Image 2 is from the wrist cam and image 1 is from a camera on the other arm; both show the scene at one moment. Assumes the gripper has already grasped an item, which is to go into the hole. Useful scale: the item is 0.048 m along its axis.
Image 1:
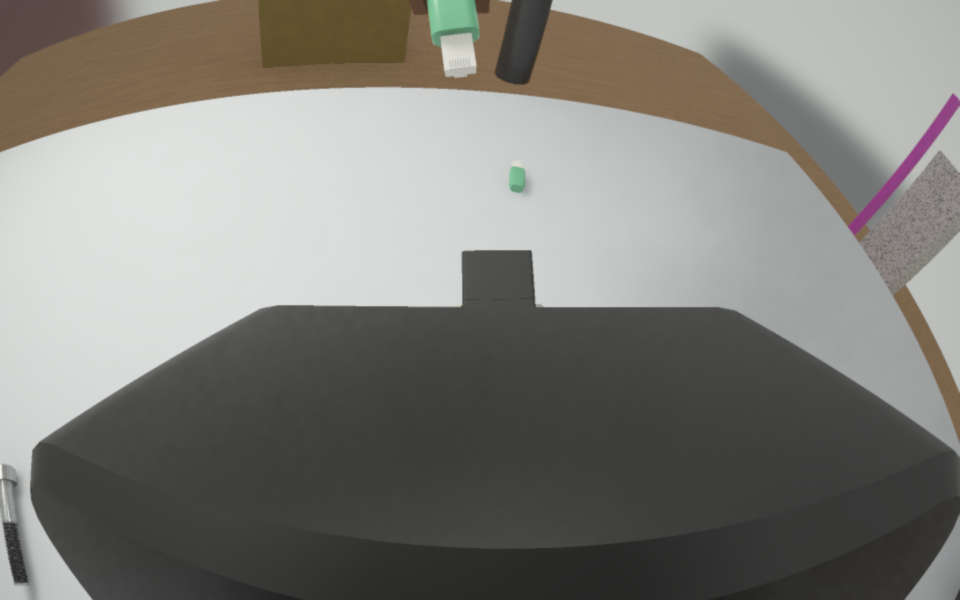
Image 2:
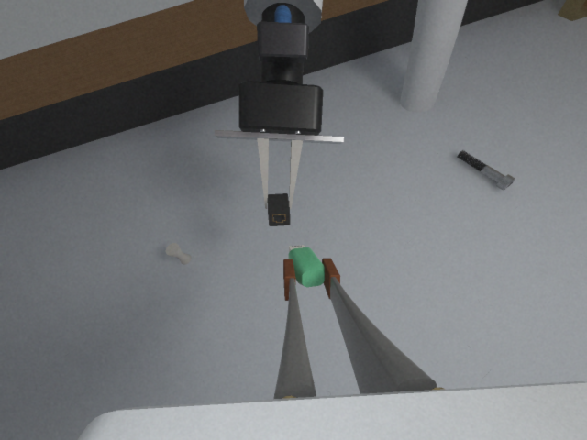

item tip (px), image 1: (460, 71)
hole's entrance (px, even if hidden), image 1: (494, 262)
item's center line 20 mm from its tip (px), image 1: (454, 27)
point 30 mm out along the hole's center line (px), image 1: (491, 186)
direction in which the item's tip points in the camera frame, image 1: [0.13, 0.98, 0.14]
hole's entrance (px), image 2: (279, 217)
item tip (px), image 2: (296, 249)
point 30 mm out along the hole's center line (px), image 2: (280, 237)
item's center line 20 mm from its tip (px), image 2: (302, 259)
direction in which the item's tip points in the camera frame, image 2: [-0.20, -0.25, 0.95]
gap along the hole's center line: 68.3 mm
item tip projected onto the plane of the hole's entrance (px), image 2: (289, 200)
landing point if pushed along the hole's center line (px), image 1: (461, 237)
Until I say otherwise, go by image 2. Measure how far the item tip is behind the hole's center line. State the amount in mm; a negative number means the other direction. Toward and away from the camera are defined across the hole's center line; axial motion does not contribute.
-20.7
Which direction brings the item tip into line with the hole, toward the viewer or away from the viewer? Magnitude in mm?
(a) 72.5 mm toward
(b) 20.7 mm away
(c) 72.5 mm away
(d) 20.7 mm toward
b
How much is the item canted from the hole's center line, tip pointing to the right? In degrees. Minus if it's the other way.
-8
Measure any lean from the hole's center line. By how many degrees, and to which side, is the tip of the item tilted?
8° to the left
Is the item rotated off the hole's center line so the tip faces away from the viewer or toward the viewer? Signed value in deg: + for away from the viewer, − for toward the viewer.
23
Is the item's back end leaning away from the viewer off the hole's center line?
no
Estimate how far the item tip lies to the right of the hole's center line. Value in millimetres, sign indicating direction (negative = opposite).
12.2
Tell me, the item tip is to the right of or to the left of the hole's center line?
right
